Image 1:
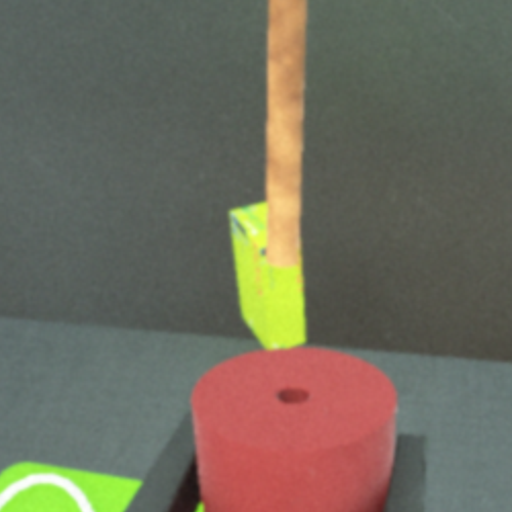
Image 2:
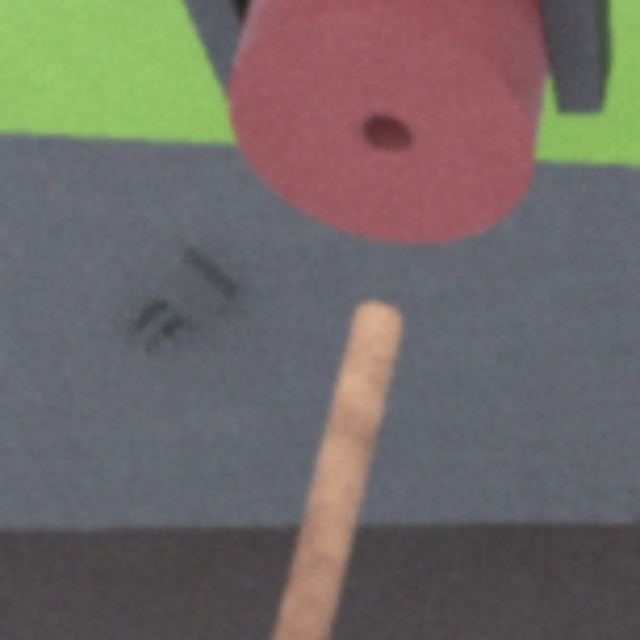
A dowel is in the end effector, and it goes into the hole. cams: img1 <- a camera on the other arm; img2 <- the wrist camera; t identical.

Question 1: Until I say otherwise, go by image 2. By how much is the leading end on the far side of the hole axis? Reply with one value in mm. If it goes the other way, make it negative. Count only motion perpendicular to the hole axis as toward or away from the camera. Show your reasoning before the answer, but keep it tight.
Image 2: leading end at (379, 318), hole at (387, 137)
Image 1: leading end at (282, 261), hole at (293, 393)
Let g be the gap along the axis, d the offset away from image 2's camera, and s the offset to the right in image 2
s ≈ 3.3 mm
In image 2 it looks 18.1 mm out along the axis: 0.73 g + 0.68 d - 0.01 s = 18.1
In image 1 it looks -1.3 mm across the axis (right is positive): 0.59 d - 0.81 s = -1.3
Solving: g = 22.7 mm, d = 2.3 mm
So: 2.3

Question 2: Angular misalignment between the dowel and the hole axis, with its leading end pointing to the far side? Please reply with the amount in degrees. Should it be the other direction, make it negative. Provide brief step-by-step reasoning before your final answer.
Leading end at (379, 318)
30 mm back along its center line: (319, 563)
If it were straight, that would be at (328, 559)
The difference has a component of 6.4 px to the far side
At about 4.95 px/mm, that's 6.4 / 4.95 = 1.3 mm
Its rear end leans asin(1.3 / 30) = 2° that way, so its leading end points to the near side
So: -2

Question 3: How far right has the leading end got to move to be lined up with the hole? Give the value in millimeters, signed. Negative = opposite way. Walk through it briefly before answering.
Leading end at (379, 318), hole at (387, 137)
Gap along the axis ≈ 22.6 mm
Pushed straight in, it lands at (412, 159)
Its miss has a component of 30.0 px right
Scale that way ≈ 9.16 px/mm
Offset = 30.0 / 9.16 = 3.3 mm
So: -3.3

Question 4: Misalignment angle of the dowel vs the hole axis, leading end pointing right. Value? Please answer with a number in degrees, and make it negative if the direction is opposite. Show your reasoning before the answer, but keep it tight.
Leading end at (379, 318)
30 mm back along its center line: (319, 563)
If it were straight, that would be at (328, 559)
The difference has a component of 7.8 px left
At about 10.37 px/mm, that's 7.8 / 10.37 = 0.8 mm
Its rear end leans asin(0.8 / 30) = 2° that way, so its leading end points right
So: 2
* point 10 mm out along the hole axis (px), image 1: (292, 342)
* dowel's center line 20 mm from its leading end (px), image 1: (284, 134)
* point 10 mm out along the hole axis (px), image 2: (371, 205)
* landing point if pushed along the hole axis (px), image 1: (285, 382)

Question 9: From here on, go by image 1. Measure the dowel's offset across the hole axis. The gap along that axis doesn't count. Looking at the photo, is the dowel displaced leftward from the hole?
Yes
